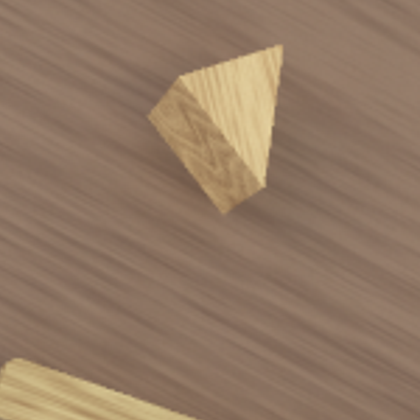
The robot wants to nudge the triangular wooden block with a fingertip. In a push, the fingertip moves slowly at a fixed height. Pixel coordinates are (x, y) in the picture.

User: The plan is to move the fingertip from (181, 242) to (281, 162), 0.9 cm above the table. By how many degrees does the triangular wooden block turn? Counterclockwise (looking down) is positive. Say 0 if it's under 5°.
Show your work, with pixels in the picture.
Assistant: In the picture, it goes mostly right.
The center of mass is at (221, 122). Projected to the push's height, it's at (212, 131).
The push's line passes below the center of mass.
Pushing right, below the center of mass, turns it counterclockwise.
Answer: 51
